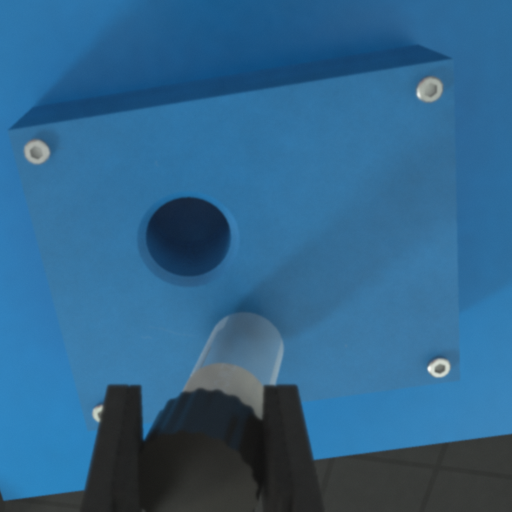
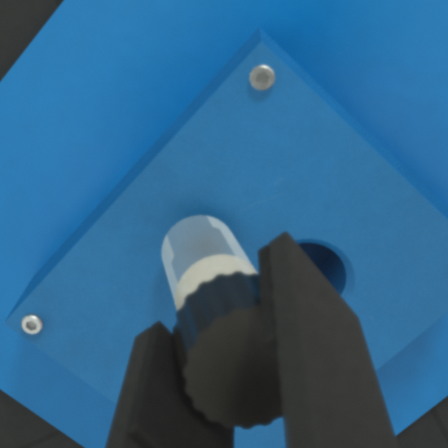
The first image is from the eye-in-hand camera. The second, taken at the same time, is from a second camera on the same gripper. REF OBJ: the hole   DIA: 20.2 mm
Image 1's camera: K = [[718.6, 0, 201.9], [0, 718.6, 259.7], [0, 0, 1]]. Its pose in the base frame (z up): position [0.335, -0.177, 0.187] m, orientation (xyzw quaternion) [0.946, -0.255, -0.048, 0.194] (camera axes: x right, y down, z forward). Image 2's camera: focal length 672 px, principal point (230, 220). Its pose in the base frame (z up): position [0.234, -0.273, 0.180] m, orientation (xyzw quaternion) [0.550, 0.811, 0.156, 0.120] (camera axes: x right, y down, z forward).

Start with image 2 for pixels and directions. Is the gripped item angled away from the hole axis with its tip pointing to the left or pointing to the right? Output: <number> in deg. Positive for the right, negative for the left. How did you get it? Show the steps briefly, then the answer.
Tip at (198, 249)
50 mm back along its center line: (243, 348)
If it were straight, that would be at (178, 374)
The difference has a component of 64.9 px to the right
At about 5.88 px/mm, that's 64.9 / 5.88 = 11.0 mm
Its tail end leans asin(11.0 / 50) = 13° that way, so its tip points to the left
=> -13
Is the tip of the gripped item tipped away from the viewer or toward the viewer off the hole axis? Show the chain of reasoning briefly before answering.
Tip at (198, 249)
50 mm back along its center line: (243, 348)
If it were straight, that would be at (178, 374)
The difference has a component of 19.7 px toward the viewer
At about 4.96 px/mm, that's 19.7 / 4.96 = 4.0 mm
Its tail end leans asin(4.0 / 50) = 5° that way, so its tip points away from the viewer
=> Away
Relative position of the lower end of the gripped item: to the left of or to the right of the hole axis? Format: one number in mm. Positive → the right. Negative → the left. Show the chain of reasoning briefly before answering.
Tip at (198, 249), hole at (306, 282)
Gap along the axis ≈ 4.6 mm
Pushed straight in, it lands at (199, 241)
Its miss has a component of 106.4 px to the left
Scale that way ≈ 4.03 px/mm
Offset = 106.4 / 4.03 = 26.4 mm
=> -26.4
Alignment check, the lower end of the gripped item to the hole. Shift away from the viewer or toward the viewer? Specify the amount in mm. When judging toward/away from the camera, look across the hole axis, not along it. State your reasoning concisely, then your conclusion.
Image 2: tip at (198, 249), hole at (306, 282)
Image 1: tip at (247, 344), hole at (188, 240)
Let g be the gap along the axis, d the offset away from image 2's camera, and s the offset to the right in image 2
s ≈ -26.4 mm
In image 2 it looks -11.9 mm out along the axis: 0.47 g + 0.87 d + 0.14 s = -11.9
In image 1 it looks 24.7 mm out along the axis: 0.37 g - 0.77 d - 0.53 s = 24.7
Solving: g = 4.4 mm, d = -11.8 mm
=> Away, 11.8 mm
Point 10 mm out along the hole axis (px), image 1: (187, 257)
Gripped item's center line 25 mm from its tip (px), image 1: (228, 395)
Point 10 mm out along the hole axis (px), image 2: (310, 302)
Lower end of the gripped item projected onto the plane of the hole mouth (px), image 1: (246, 335)
